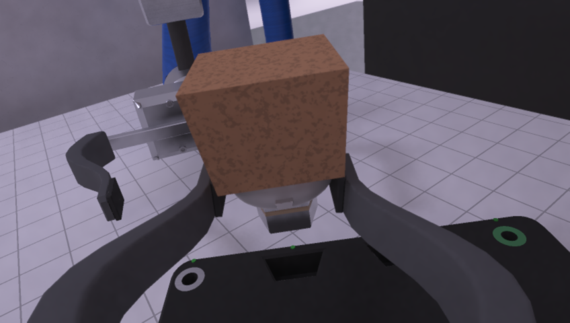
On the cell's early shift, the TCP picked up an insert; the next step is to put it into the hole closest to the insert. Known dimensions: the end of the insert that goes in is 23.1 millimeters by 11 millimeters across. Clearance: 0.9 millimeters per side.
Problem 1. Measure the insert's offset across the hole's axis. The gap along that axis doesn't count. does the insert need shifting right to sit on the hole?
no

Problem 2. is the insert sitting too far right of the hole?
yes

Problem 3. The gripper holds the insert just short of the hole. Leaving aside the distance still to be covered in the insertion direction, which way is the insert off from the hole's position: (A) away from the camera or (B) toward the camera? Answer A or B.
B
